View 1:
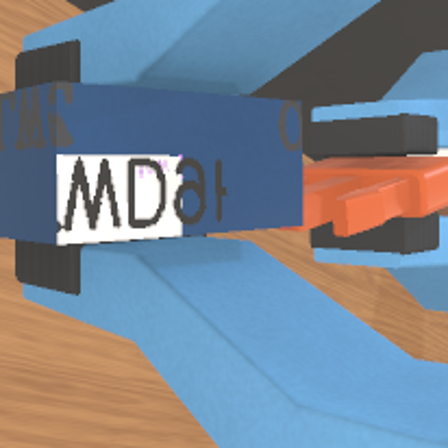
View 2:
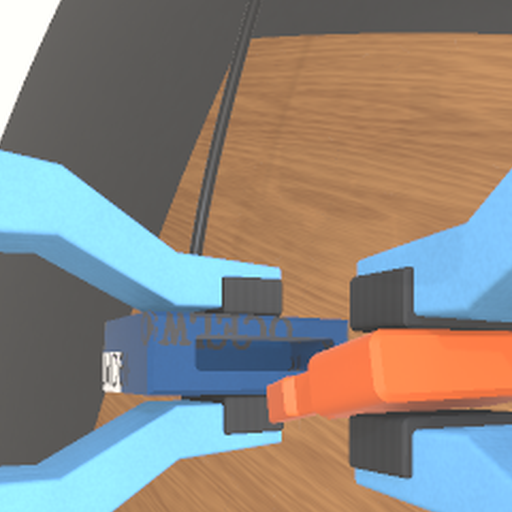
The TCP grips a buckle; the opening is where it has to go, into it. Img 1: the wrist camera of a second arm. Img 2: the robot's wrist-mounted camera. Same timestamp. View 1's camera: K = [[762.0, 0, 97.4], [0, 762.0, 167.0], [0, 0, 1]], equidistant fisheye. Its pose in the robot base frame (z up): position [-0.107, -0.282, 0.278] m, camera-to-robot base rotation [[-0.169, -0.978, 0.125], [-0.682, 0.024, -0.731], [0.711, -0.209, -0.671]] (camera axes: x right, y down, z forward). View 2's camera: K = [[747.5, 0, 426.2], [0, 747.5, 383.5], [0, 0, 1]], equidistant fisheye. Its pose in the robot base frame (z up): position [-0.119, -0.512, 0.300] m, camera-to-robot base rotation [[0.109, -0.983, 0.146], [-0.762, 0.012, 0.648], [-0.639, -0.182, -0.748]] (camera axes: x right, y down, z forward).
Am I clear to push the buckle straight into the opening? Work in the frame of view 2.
No. Swing the buckle's rear end 10 degrees toward the bottom of the picture, pivoting on its leading end. Move the buckle 9.2 mm toward the top of the picture and 1.6 mm toward the viewer. Then slide it straight in.
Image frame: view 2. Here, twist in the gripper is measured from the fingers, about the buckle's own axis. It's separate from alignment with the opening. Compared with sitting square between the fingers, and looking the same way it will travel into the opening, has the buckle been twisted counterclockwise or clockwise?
counterclockwise
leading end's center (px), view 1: (285, 214)
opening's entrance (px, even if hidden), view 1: (180, 166)
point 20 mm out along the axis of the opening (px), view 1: (262, 166)
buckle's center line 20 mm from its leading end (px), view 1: (345, 193)
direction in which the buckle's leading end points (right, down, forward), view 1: [-0.81, 0.17, -0.57]
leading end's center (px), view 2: (339, 400)
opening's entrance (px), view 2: (267, 353)
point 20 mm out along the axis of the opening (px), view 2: (312, 351)
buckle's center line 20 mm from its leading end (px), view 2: (401, 384)
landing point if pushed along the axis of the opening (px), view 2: (273, 396)
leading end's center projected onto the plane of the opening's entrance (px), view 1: (175, 221)
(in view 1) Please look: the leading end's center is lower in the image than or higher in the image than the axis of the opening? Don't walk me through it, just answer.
lower
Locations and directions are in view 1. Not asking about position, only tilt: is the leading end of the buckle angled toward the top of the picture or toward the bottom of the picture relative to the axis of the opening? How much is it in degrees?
10 degrees down
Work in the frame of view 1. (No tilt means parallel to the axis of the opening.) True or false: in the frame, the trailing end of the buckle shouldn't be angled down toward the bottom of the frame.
False
